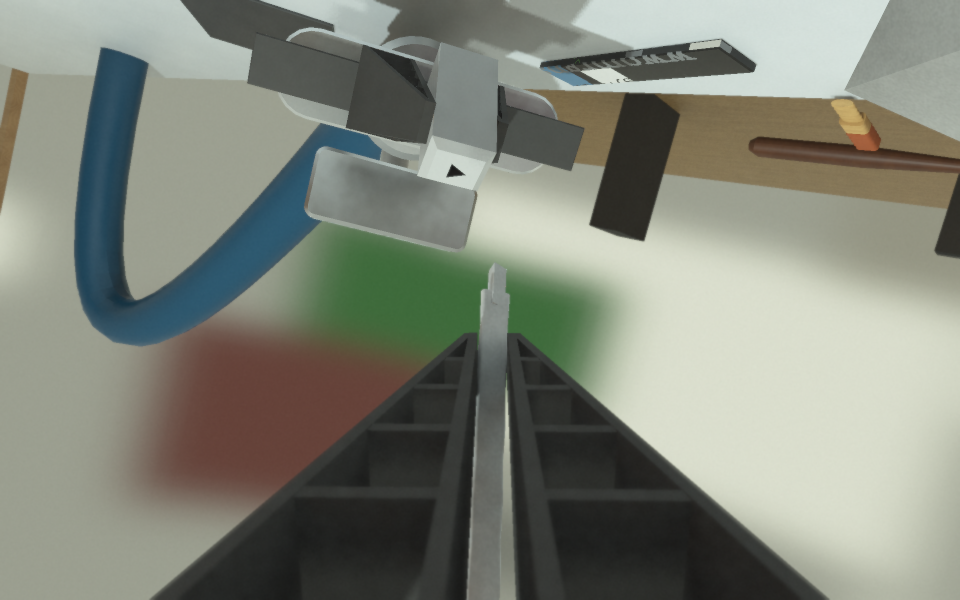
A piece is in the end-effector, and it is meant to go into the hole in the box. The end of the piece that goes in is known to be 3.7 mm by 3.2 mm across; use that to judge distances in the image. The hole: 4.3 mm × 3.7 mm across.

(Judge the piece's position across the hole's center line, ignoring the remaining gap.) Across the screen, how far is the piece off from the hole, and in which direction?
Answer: 10 mm to the right
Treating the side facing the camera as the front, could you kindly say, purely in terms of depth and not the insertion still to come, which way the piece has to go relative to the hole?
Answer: Toward the back
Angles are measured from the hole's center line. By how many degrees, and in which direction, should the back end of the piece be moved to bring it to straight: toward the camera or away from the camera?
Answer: 4°, toward the camera
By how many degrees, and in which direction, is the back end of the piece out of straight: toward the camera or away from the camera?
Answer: 4°, away from the camera
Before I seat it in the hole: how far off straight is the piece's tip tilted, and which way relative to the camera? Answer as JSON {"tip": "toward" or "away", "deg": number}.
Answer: {"tip": "toward", "deg": 4}
